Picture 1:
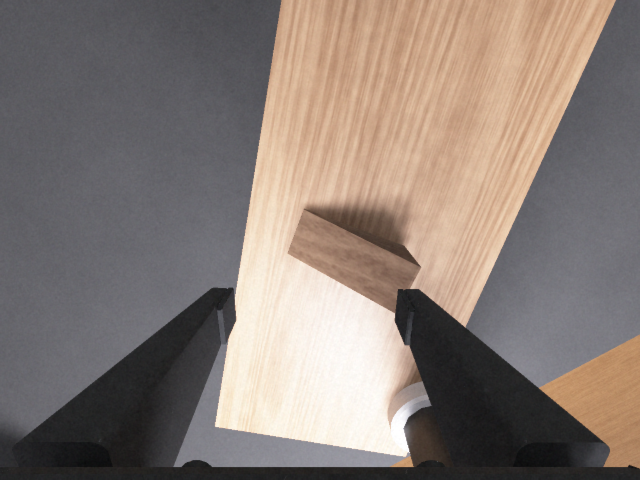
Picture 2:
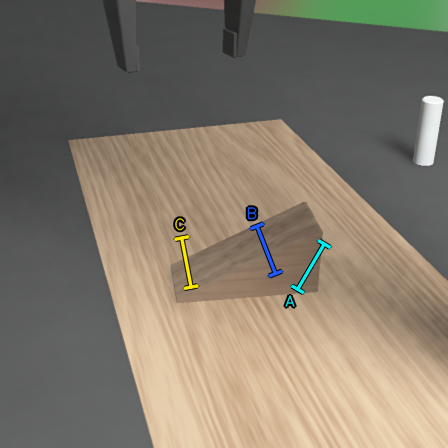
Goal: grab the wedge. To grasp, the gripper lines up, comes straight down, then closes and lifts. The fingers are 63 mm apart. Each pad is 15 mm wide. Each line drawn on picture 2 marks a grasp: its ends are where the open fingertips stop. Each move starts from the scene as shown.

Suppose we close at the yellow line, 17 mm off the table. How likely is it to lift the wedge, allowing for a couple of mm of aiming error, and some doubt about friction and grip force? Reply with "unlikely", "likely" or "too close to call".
unlikely

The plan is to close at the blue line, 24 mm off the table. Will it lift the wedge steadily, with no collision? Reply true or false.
true
